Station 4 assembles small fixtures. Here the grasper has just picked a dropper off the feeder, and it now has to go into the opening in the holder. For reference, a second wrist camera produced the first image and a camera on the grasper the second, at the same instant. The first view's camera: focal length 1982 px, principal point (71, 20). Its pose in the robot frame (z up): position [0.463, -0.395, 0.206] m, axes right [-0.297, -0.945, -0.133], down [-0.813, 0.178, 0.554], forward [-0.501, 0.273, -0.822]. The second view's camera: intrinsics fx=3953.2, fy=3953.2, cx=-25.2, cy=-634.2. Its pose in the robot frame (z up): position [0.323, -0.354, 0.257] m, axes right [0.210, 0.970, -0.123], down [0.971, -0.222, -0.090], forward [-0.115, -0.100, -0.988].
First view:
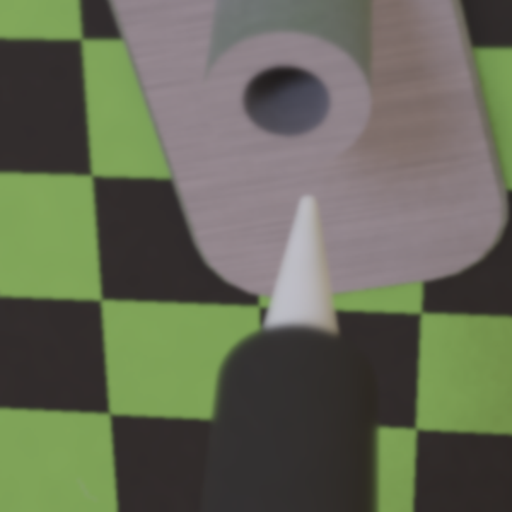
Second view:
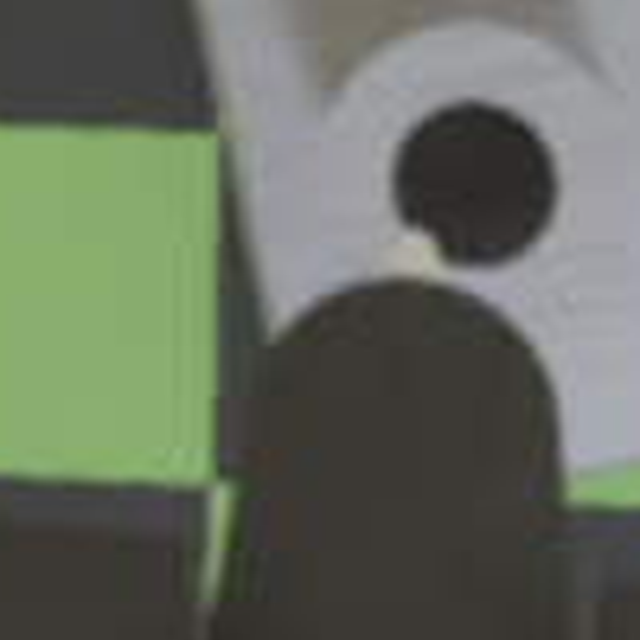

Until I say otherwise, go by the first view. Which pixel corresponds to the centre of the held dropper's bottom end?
(308, 203)
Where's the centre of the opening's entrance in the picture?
(286, 101)
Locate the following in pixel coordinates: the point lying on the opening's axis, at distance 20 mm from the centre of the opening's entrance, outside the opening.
(277, 225)
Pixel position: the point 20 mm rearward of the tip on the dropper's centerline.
(301, 323)
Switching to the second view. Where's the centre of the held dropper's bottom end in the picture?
(415, 245)
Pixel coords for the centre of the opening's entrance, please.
(474, 184)
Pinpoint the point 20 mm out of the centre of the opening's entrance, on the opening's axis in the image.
(475, 231)
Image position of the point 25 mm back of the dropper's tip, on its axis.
(406, 398)
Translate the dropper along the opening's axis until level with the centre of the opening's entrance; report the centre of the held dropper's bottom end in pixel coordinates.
(419, 203)
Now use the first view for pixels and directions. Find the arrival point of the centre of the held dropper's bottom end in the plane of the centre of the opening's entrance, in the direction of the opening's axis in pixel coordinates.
(314, 93)
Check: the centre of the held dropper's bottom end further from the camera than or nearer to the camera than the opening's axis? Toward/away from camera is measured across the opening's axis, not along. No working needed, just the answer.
Nearer
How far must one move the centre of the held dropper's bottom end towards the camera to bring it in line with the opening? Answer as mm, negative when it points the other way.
-1
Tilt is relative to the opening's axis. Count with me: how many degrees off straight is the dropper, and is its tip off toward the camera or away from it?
8 degrees, away from the camera.
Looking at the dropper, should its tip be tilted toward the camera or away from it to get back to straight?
toward
